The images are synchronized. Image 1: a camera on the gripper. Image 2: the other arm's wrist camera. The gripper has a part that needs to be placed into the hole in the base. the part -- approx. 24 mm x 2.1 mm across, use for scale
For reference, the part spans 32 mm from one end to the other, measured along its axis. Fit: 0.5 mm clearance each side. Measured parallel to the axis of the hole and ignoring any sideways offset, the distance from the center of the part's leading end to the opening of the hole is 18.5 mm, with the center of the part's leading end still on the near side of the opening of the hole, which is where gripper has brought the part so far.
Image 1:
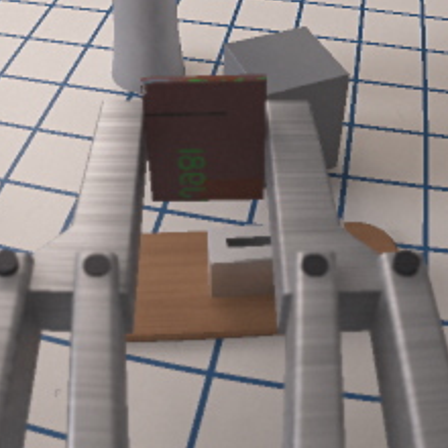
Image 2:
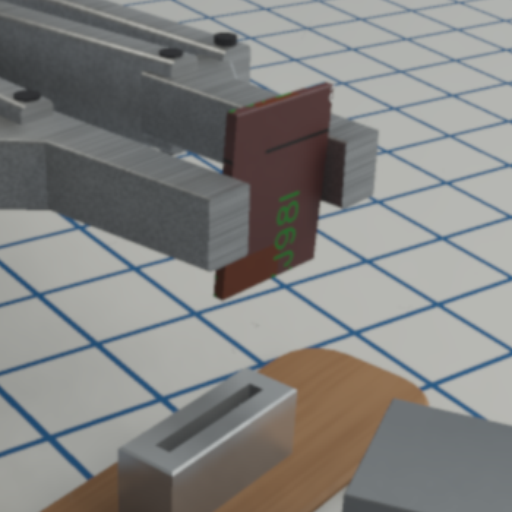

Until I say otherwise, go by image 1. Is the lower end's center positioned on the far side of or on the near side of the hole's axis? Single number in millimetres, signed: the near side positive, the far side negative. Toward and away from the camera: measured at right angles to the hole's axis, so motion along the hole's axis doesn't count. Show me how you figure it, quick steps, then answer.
Image 1: lower end at [207, 198], hole at [278, 240]
Image 2: lower end at [265, 277], hole at [211, 416]
Let g be the gap along the axis, d the offset away from image 1's camera, and s the offset to the right in image 1
s ≈ -16.5 mm
In image 1 it looks 7.5 mm out along the axis: 0.66 g + 0.75 d + 0.05 s = 7.5
In image 2 it looks 23.8 mm out along the axis: 0.83 g - 0.4 d - 0.39 s = 23.8
Solving: g = 18.4 mm, d = -5.1 mm
Answer: 5.1

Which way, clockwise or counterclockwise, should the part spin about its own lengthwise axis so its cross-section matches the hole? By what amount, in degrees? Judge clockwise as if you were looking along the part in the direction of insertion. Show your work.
Across its lower end, its midline runs from [152, 199] to [263, 196]
Matched to the hole, that would run from [152, 201] to [262, 194]
So it's rolled about 3° clockwise
Answer: Counterclockwise, 3°

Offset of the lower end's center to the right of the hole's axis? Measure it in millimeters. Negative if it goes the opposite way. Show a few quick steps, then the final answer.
Lower end at [207, 198], hole at [278, 240]
Gap along the axis ≈ 18.5 mm
Pushed straight in, it lands at [207, 253]
Its miss has a component of 70.3 px left
Scale that way ≈ 4.25 px/mm
Offset = 70.3 / 4.25 = 16.5 mm
Answer: -16.5

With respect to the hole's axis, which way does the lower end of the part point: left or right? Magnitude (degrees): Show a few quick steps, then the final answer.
Lower end at [207, 198]
30 mm back along its center line: [203, 86]
If it were straight, that would be at [207, 88]
The difference has a component of 4.4 px left
At about 5.2 px/mm, that's 4.4 / 5.2 = 0.8 mm
Its upper end leans asin(0.8 / 30) = 2° that way, so its lower end points right
Answer: Right, 2°

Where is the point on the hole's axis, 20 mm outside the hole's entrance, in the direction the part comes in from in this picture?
[284, 180]

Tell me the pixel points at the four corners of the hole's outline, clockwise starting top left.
[225, 238], [329, 231], [331, 241], [227, 247]

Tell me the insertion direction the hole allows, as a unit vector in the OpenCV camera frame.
[0.00, 0.83, 0.56]

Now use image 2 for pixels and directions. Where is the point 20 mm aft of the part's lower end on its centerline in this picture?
[275, 168]

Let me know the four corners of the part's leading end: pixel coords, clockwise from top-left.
[212, 297], [304, 255], [313, 259], [222, 302]

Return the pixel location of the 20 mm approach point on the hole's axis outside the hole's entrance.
[215, 311]

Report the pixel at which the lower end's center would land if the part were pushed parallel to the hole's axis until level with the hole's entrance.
[259, 370]
